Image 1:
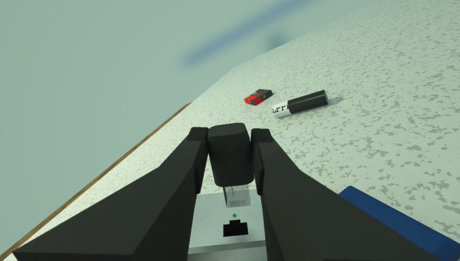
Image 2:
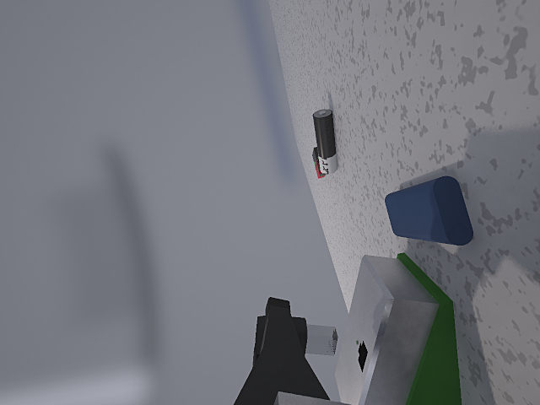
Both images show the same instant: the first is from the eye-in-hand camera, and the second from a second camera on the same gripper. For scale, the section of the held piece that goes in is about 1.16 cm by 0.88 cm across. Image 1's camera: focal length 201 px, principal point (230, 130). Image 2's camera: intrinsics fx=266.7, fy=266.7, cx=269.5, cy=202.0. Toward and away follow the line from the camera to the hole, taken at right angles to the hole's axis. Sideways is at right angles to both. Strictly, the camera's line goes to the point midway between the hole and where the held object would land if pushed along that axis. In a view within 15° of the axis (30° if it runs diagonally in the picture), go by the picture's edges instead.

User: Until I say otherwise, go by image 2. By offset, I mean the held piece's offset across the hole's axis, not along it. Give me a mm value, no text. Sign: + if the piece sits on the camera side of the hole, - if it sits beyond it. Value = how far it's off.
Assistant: -1.0

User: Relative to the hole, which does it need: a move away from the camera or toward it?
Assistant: toward
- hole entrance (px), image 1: (235, 229)
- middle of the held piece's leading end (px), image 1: (238, 202)
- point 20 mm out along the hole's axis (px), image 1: (231, 197)
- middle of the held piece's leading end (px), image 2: (335, 341)
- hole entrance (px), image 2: (362, 356)
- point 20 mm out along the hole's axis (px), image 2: (321, 351)
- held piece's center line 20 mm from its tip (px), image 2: (294, 337)
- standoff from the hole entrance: 13.2 mm
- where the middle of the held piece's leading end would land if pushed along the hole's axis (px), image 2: (361, 344)
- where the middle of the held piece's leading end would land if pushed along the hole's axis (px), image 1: (240, 221)

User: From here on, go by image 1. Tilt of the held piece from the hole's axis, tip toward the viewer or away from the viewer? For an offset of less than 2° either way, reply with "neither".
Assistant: neither
